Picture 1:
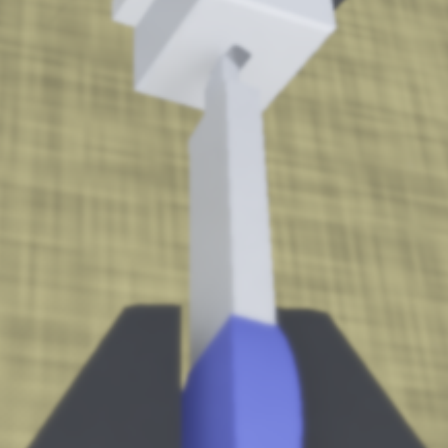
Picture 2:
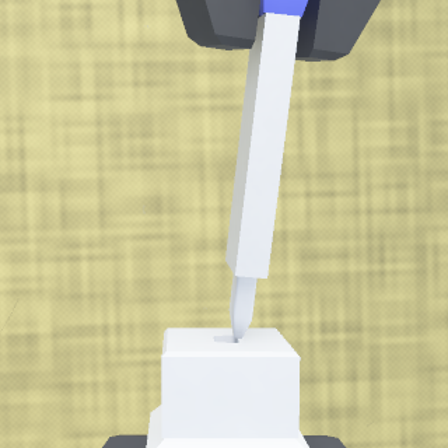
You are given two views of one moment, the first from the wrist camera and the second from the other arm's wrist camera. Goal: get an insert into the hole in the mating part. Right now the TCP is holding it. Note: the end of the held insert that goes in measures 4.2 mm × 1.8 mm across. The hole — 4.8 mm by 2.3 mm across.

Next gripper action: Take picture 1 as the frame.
Tilt the insert's rear end 9 degrees farther from the camera, pivoting on its tip. Roll it 4 degrees clockwise, as seen from its rear end. Move the insert 0.09 cm right and 0.07 cm farther from the camera. Then push it straight in.
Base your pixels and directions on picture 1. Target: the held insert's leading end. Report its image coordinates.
(222, 61)
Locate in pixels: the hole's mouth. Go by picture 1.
(232, 63)
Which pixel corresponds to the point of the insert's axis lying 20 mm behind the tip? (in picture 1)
(227, 239)
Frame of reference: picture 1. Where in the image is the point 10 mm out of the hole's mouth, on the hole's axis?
(239, 156)
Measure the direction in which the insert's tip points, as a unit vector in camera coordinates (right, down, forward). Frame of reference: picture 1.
[0.03, -0.66, 0.75]
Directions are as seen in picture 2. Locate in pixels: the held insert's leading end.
(237, 336)
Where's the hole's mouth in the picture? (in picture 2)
(225, 339)
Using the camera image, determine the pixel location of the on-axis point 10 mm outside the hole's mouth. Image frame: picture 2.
(226, 236)
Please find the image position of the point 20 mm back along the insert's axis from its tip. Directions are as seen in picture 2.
(262, 128)
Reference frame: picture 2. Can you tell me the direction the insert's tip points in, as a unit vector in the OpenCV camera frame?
[-0.10, 0.98, 0.19]
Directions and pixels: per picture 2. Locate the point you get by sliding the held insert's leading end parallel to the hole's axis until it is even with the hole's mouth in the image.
(237, 339)
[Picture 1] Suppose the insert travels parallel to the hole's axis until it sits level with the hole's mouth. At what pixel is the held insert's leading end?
(221, 58)
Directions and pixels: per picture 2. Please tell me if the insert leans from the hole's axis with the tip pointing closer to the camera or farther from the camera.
Farther
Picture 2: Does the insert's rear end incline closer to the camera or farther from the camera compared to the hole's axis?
Closer
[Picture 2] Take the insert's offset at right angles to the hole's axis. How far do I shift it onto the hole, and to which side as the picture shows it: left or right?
1.1 mm to the left
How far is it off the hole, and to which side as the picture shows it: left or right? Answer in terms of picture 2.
1.1 mm to the right
